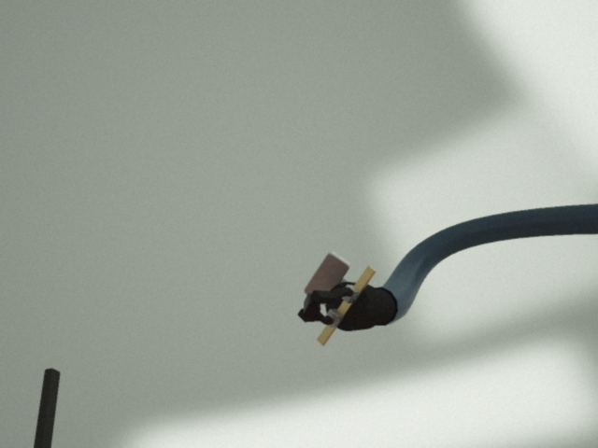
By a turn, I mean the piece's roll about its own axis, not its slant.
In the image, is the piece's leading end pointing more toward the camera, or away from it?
toward

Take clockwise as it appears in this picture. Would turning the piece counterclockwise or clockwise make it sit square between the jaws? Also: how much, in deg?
clockwise, 10°
